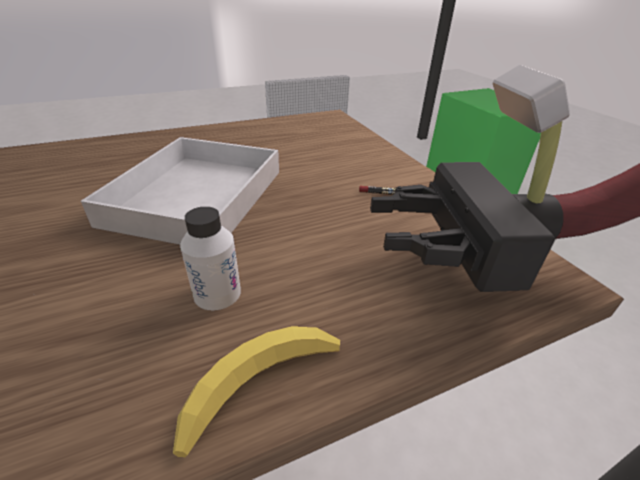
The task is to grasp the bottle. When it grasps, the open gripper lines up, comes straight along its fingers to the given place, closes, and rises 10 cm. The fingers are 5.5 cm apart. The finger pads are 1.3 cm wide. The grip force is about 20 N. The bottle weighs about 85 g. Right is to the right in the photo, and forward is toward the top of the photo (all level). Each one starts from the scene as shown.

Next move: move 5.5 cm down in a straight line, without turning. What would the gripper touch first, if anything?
The table

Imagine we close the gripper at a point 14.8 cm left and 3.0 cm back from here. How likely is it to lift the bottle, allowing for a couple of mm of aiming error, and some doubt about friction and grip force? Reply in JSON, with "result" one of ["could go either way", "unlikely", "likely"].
{"result": "likely"}

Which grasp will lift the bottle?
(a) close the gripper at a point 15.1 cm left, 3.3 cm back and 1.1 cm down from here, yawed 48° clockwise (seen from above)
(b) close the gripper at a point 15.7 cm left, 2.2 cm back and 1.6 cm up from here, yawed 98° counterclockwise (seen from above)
(a)

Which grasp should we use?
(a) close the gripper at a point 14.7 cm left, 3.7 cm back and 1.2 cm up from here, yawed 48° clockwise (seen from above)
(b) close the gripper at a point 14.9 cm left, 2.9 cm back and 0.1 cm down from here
(b)

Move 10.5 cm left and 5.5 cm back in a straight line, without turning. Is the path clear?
Yes

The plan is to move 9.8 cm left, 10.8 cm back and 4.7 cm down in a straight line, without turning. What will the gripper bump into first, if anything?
The table

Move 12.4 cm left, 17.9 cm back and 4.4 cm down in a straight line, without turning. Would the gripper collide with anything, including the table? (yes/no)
yes
